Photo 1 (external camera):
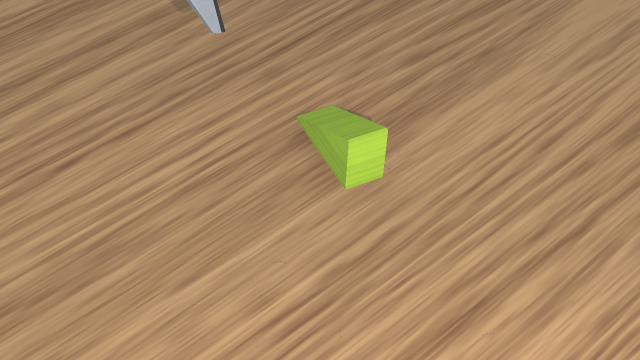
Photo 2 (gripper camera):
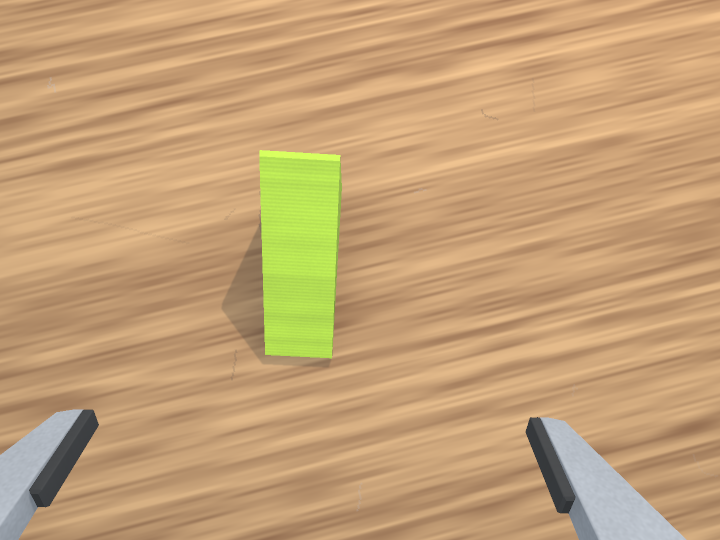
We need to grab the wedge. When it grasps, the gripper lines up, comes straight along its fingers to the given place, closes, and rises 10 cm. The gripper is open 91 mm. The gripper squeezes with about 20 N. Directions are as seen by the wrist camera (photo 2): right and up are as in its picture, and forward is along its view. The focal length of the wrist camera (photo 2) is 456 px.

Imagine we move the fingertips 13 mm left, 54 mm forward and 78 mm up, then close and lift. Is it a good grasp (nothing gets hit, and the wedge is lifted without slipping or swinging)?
No.

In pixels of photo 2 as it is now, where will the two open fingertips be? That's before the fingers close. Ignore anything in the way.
[152, 125] and [428, 134]

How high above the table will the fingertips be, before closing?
34 mm

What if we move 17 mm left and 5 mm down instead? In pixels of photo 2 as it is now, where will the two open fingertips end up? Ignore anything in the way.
[15, 442] and [446, 449]

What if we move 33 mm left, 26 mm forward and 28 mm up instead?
[28, 281] and [370, 289]

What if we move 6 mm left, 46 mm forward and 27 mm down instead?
[161, 457] and [453, 462]
